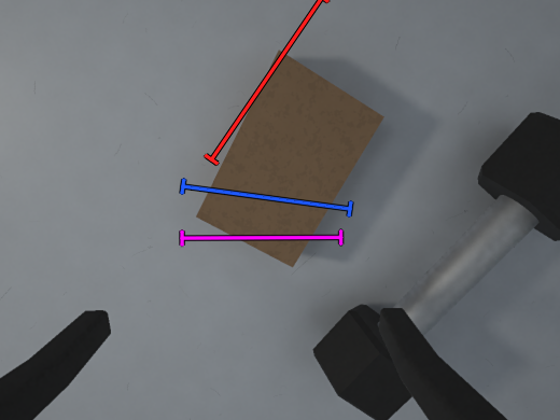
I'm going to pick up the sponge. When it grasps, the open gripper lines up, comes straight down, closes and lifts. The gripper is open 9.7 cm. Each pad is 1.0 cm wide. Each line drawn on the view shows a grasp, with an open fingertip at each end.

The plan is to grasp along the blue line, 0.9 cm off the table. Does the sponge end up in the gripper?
Yes.
